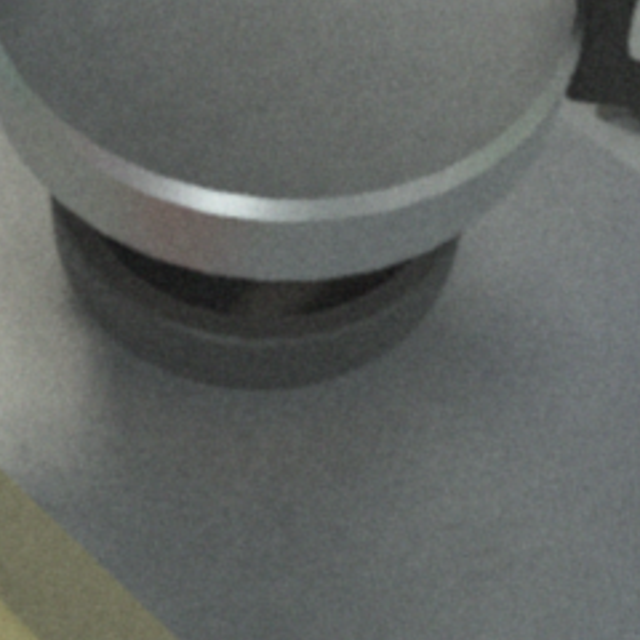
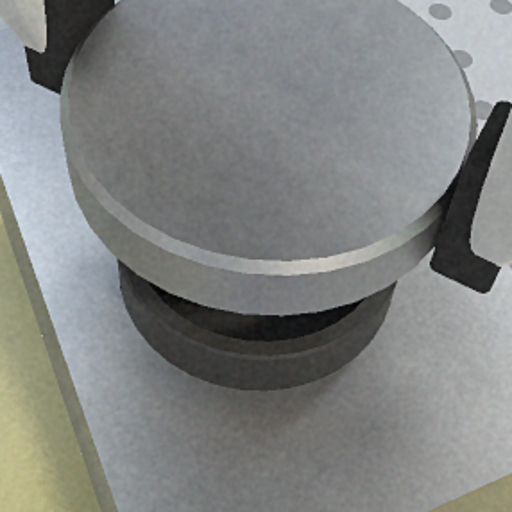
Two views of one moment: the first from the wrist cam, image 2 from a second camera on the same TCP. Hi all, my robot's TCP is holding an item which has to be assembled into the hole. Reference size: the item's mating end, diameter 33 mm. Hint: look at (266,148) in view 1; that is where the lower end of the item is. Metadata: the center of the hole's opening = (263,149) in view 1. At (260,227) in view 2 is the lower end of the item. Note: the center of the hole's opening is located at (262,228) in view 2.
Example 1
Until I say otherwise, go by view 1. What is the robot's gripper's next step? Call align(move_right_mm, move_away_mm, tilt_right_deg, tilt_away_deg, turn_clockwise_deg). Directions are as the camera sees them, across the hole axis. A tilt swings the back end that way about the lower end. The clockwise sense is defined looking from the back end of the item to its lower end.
align(-0.2, -0.1, 0, 0, 0)
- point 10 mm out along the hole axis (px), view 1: (270,82)
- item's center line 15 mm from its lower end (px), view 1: (276,43)
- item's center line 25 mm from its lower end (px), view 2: (272,100)
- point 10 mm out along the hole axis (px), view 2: (266,182)
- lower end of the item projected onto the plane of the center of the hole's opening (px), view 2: (260,228)
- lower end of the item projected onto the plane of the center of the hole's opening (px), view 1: (266,149)

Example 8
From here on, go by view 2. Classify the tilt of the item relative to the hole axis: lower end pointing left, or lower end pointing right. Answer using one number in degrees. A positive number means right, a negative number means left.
0
